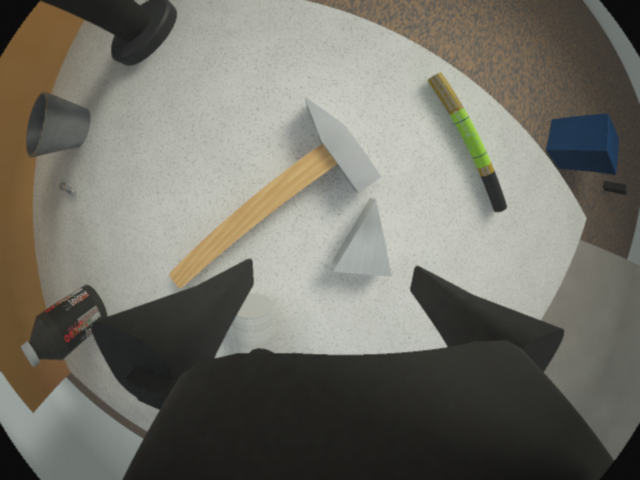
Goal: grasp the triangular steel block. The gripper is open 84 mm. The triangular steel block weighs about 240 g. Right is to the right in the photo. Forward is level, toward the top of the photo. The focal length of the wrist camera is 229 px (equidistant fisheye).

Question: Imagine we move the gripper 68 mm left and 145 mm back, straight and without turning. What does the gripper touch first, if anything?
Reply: Nothing

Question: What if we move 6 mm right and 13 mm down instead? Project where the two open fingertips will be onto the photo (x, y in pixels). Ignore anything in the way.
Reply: (270, 263) and (413, 268)

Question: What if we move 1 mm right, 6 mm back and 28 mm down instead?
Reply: (267, 263) and (397, 269)

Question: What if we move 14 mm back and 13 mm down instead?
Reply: (261, 285) and (400, 290)

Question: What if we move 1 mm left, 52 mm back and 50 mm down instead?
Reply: (275, 306) and (379, 310)

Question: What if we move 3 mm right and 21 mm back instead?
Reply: (262, 307) and (410, 311)

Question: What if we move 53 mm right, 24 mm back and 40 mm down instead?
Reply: (346, 281) and (449, 281)

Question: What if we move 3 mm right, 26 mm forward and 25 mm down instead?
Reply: (266, 214) and (405, 222)
